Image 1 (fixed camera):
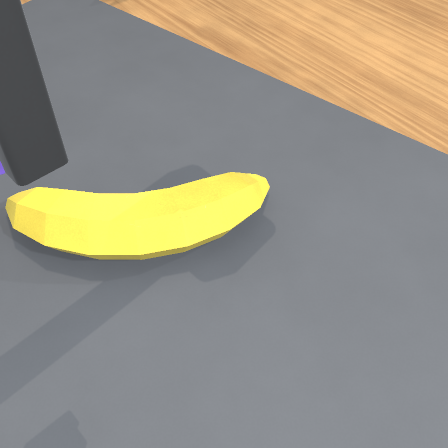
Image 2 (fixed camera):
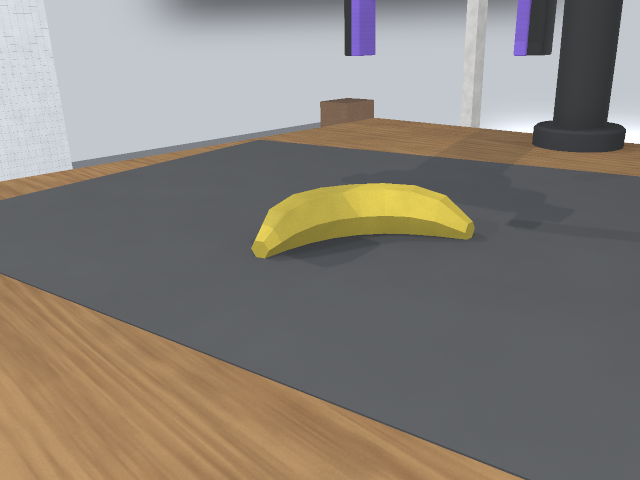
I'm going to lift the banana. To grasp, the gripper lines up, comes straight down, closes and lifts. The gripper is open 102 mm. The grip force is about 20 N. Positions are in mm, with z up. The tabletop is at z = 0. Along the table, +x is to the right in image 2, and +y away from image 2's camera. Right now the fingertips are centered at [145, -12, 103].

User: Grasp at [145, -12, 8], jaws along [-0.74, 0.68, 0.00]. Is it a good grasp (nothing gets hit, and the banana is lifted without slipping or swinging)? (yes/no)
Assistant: no

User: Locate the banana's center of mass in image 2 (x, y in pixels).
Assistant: [357, 214]
